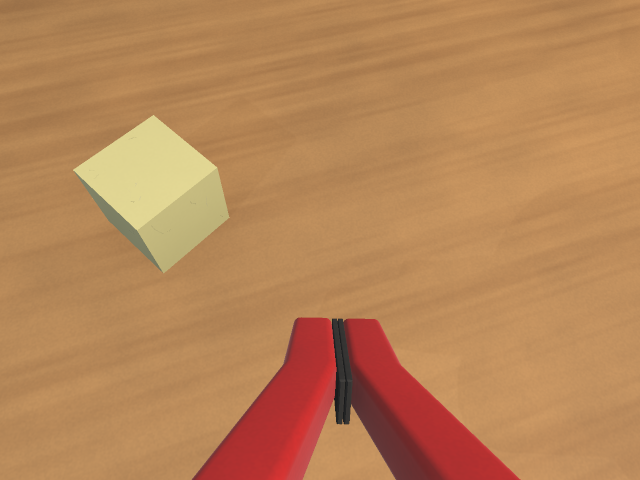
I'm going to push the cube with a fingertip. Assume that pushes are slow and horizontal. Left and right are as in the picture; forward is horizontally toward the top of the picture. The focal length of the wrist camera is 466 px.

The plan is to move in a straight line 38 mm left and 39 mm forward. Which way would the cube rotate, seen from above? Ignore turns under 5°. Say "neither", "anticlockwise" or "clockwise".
anticlockwise
